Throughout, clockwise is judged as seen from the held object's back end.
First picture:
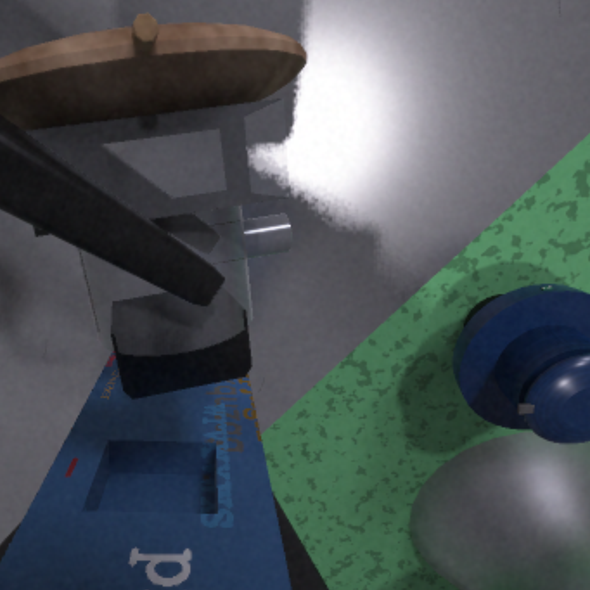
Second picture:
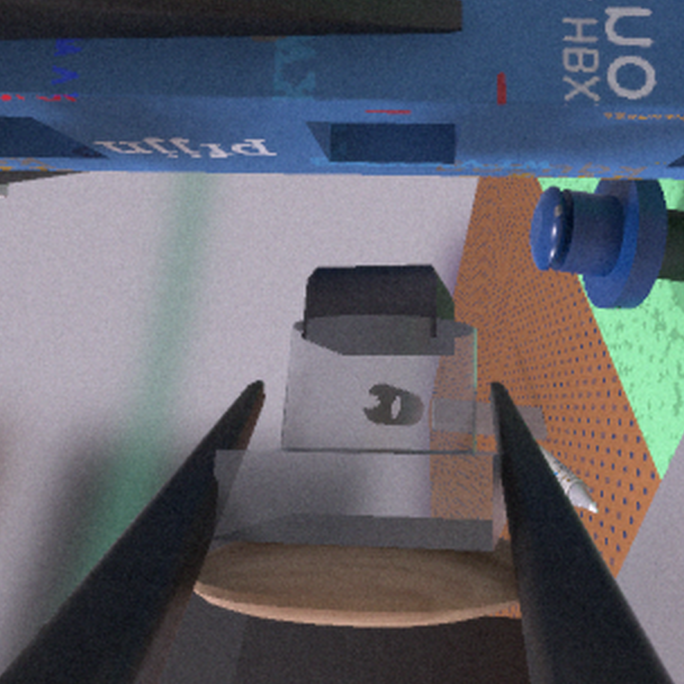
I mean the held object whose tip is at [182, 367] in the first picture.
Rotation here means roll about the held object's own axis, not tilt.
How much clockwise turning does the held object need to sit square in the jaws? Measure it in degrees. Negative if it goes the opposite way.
10
